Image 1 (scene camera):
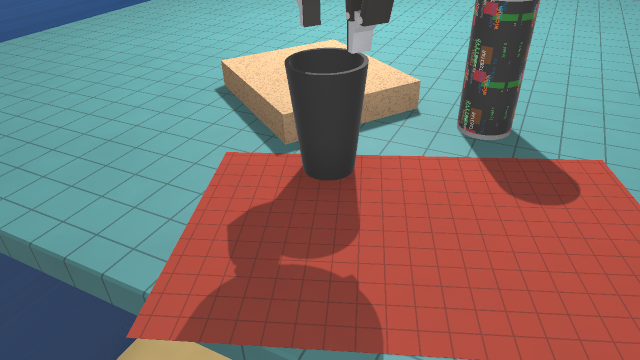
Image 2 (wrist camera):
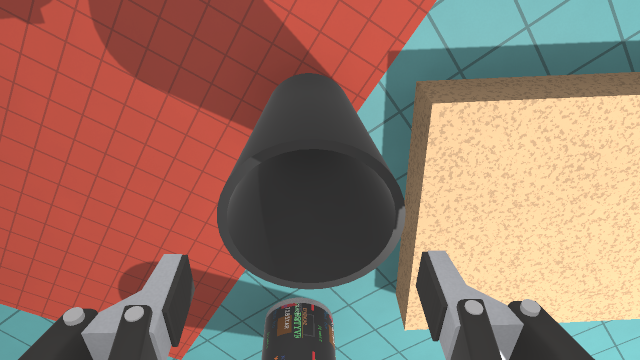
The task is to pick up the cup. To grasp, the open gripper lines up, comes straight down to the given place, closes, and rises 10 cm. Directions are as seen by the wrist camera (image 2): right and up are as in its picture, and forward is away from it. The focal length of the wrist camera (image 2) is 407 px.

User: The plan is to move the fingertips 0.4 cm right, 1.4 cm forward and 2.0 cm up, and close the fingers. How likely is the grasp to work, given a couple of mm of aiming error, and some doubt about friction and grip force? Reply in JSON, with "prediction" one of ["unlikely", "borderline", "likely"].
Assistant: {"prediction": "borderline"}

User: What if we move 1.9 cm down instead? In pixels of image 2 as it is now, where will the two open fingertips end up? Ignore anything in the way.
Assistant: (191, 330) and (418, 326)

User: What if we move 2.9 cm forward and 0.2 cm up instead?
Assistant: (215, 248) and (400, 246)

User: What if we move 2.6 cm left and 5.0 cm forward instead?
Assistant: (169, 246) and (334, 244)

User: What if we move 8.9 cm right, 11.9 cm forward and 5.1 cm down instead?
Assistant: (398, 310) and (515, 308)
